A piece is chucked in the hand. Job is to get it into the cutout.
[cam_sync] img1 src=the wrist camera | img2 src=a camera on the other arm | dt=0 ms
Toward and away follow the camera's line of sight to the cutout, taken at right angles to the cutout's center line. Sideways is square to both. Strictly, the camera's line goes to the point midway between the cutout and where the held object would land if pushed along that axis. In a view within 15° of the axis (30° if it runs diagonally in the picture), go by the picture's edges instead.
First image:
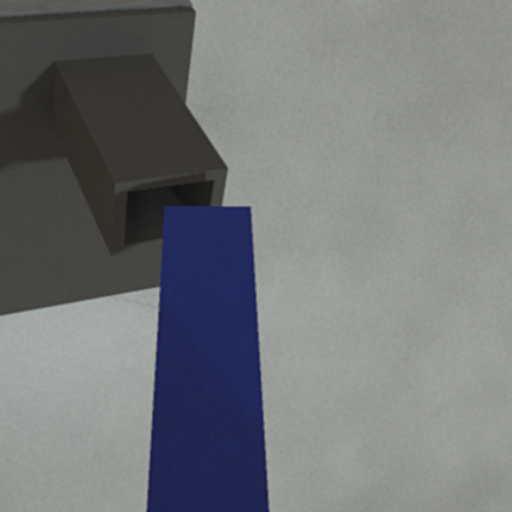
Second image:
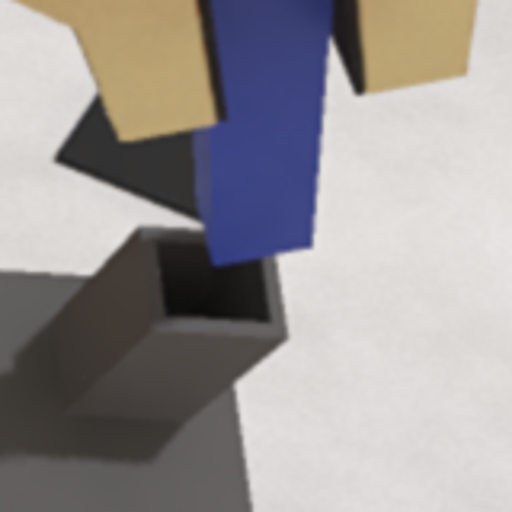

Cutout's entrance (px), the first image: [169, 213]
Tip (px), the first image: [207, 229]
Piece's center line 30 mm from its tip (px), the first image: [207, 439]
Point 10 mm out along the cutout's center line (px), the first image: [197, 264]
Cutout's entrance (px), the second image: [213, 281]
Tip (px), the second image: [254, 225]
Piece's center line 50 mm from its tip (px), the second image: [257, 25]
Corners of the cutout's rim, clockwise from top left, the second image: [156, 240], [260, 247], [271, 322], [165, 316]
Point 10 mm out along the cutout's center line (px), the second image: [249, 247]
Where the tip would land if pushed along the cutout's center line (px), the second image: [225, 252]
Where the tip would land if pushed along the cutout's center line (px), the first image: [184, 190]

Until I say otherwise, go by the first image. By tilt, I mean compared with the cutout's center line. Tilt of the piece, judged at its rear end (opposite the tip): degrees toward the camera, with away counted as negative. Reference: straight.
9°

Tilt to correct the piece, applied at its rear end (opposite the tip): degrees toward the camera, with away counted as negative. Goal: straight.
-9°

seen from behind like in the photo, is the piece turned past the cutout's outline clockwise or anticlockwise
anticlockwise

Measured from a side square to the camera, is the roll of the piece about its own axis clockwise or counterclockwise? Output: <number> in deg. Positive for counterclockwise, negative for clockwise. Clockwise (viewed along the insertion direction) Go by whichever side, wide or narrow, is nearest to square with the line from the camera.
0

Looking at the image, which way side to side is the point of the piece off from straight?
Right

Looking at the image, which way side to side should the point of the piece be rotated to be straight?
Left

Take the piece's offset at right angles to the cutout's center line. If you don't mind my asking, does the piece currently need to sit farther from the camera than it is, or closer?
farther

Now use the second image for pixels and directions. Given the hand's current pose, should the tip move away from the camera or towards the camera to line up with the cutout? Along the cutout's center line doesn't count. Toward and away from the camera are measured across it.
Towards
